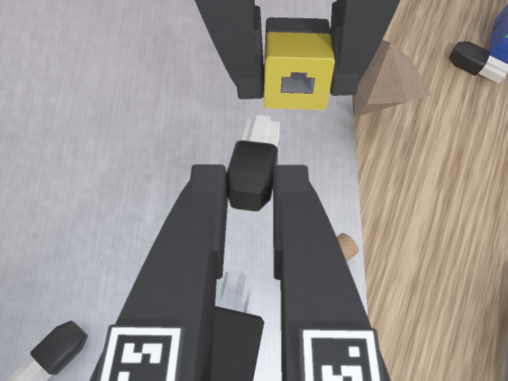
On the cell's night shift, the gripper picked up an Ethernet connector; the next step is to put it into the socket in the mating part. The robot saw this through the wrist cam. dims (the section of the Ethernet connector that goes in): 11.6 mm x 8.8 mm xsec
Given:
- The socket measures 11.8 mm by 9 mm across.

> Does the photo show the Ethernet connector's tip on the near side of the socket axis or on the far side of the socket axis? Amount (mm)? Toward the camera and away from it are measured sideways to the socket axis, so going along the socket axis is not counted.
far side, 2.3 mm

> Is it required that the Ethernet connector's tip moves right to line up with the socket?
yes

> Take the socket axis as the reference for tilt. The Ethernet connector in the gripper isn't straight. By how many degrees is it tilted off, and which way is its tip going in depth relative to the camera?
4°, tip away from the camera

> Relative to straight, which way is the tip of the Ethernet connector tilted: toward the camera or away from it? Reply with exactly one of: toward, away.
away
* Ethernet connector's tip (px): [263, 127]
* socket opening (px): [297, 85]
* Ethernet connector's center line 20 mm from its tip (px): [254, 165]
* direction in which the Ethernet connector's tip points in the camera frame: [0.17, -0.72, 0.67]

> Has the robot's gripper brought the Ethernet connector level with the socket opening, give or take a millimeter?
no
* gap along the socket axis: 20.1 mm
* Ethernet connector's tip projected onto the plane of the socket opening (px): [264, 91]
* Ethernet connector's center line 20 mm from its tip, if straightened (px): [263, 168]
